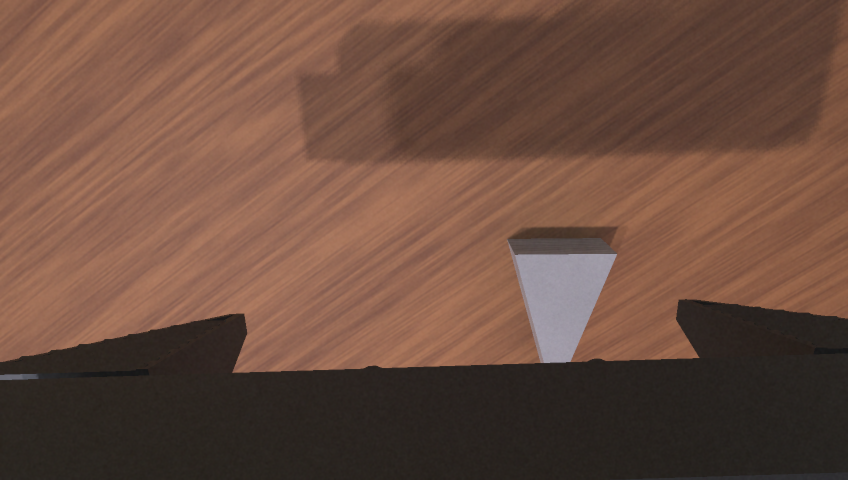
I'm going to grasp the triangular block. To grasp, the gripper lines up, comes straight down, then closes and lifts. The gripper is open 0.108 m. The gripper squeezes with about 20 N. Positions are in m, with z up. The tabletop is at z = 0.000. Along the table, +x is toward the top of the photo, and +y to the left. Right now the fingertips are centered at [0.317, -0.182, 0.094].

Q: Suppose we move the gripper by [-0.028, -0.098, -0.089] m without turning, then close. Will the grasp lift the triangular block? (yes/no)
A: no

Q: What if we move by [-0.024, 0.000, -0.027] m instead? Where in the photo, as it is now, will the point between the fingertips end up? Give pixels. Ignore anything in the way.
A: [453, 347]
